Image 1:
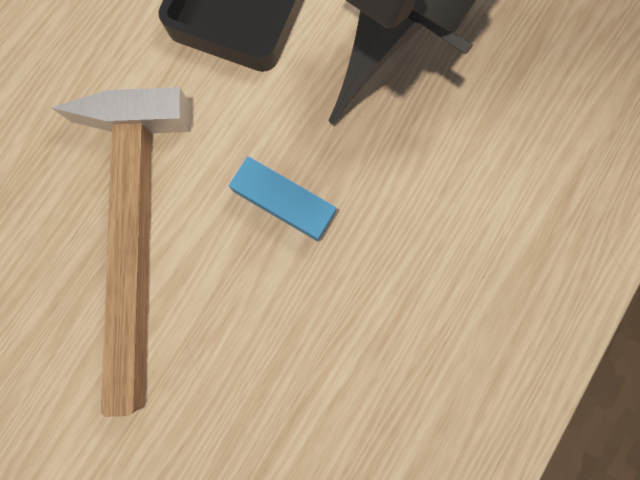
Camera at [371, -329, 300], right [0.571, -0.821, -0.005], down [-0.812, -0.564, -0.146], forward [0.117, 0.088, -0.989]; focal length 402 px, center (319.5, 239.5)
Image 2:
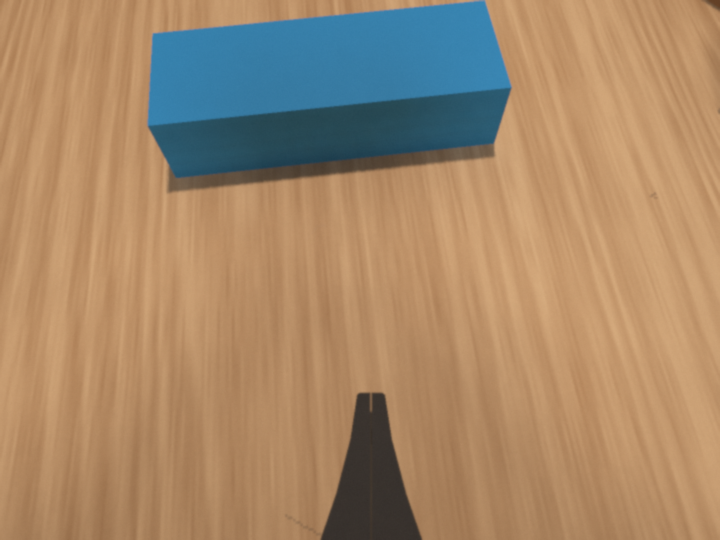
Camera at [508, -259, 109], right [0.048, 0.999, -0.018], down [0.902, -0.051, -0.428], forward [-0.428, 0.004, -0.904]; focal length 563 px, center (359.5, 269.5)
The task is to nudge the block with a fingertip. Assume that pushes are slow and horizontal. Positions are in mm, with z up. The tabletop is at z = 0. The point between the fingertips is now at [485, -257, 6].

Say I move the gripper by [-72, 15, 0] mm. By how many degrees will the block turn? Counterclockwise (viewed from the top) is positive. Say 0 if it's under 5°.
19

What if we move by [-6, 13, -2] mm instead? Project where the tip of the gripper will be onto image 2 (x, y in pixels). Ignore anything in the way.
[439, 369]
